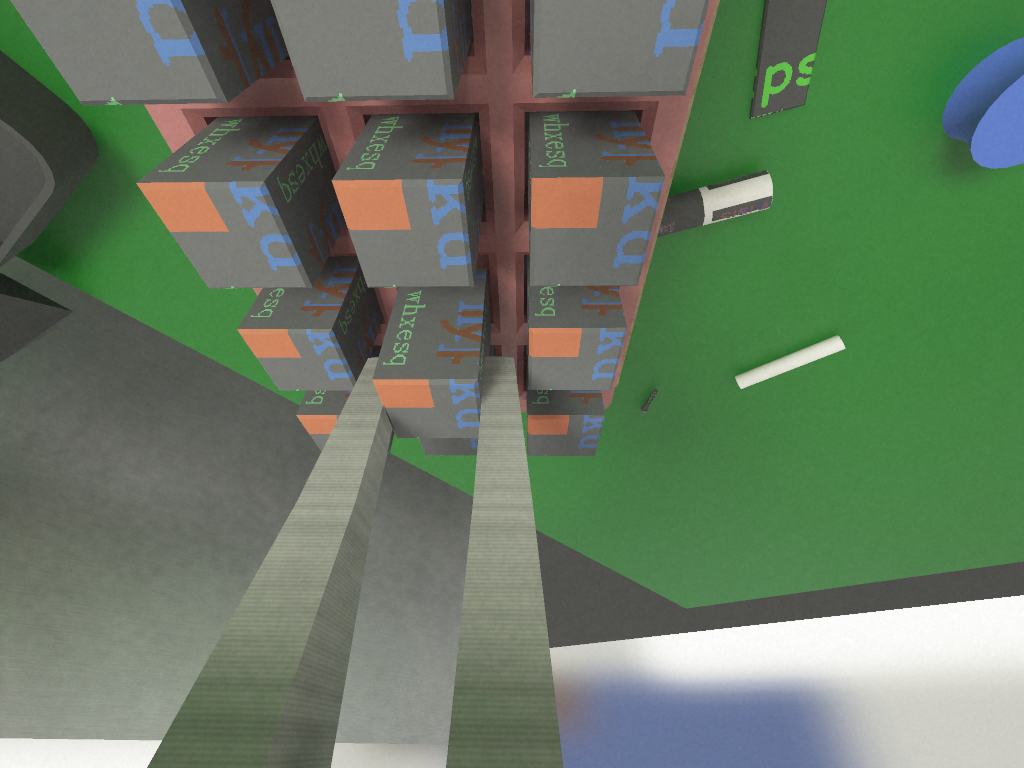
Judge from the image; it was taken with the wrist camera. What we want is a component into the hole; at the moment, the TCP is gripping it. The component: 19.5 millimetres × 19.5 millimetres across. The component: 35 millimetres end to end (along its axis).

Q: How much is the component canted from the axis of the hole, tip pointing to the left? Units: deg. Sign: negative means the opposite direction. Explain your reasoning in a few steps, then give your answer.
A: Tip at (450, 299)
30 mm back along its center line: (436, 392)
If it were straight, that would be at (435, 392)
The difference has a component of 0.8 px to the right
At about 4.89 px/mm, that's 0.8 / 4.89 = 0.2 mm
Its back end leans asin(0.2 / 30) = 0° that way
Final answer: 0
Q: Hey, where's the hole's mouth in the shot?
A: (448, 296)
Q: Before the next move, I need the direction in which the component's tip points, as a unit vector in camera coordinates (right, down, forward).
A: [0.01, -0.77, 0.64]
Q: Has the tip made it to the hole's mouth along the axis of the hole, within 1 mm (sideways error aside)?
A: yes
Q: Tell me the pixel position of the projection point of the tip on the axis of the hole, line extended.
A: (448, 297)
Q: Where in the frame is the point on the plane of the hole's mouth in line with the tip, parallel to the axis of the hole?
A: (450, 299)
